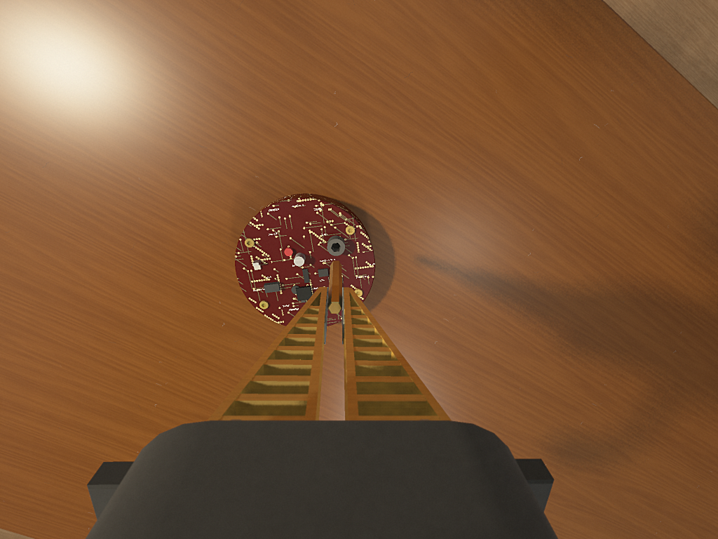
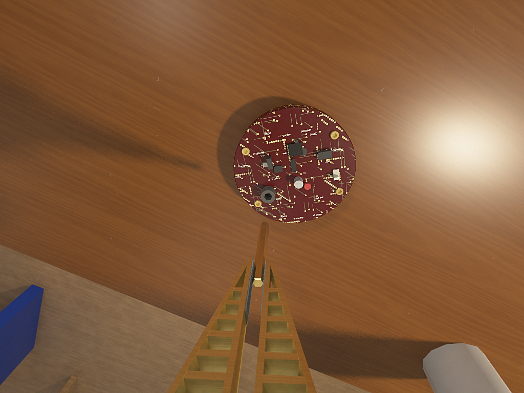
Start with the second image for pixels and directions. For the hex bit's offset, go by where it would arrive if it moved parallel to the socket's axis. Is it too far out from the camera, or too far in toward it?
Too far out from the camera, 2.0 mm.

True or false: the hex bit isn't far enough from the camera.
False

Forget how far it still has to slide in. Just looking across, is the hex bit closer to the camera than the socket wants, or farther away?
farther away
